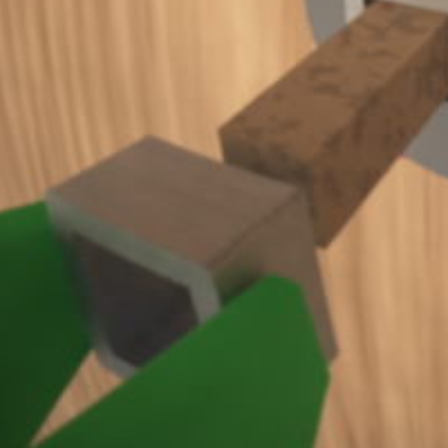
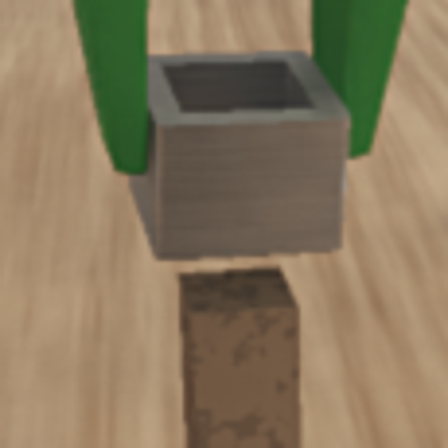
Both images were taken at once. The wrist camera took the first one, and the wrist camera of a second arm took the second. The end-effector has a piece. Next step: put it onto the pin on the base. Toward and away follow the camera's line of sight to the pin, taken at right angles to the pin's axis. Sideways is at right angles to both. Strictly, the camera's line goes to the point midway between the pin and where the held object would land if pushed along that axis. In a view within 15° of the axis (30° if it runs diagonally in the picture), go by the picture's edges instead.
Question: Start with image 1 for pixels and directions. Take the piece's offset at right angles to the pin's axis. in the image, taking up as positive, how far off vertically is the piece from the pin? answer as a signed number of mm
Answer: -1.8 mm
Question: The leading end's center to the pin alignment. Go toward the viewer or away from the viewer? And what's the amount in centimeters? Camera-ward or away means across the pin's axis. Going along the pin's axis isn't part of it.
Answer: 0.19 cm toward
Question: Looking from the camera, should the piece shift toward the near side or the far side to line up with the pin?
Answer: Near side
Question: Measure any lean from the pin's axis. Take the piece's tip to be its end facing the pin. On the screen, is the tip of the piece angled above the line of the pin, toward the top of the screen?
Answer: No
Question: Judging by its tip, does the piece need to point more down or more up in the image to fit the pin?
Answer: up
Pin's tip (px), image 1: (270,191)
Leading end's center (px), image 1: (238,248)
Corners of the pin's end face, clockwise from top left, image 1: (217,129), (309,160), (326,250), (235,217)
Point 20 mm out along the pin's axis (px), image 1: (175,289)
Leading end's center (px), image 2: (231,216)
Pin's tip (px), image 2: (237,289)
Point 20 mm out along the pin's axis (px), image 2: (234,130)
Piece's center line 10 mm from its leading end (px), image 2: (234,139)
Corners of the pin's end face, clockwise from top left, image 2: (177,272), (279,265), (299,306), (191,314)
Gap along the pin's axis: 0.84 cm
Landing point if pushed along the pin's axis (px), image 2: (232,281)
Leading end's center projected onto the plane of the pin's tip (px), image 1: (275,209)
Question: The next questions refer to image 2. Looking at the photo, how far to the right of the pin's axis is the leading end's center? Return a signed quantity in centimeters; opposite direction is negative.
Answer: -0.05
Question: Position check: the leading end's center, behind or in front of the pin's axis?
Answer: Behind
